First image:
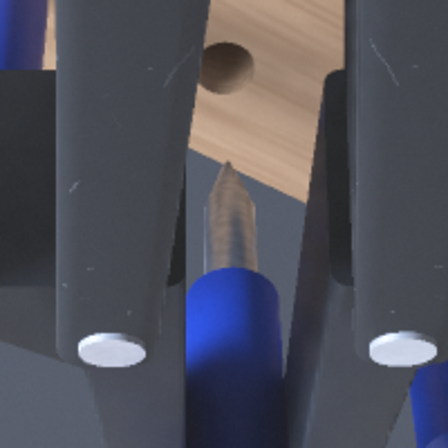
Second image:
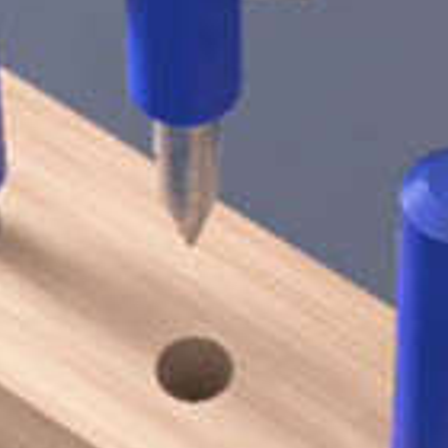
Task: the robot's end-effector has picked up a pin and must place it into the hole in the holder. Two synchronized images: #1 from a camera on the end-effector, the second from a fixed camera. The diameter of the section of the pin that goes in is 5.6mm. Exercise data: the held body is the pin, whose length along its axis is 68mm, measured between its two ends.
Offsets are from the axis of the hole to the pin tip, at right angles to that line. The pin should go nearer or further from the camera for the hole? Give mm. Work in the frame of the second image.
Nearer, 0.6 mm.
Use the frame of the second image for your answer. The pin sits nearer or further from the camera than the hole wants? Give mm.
Further, 0.6 mm.
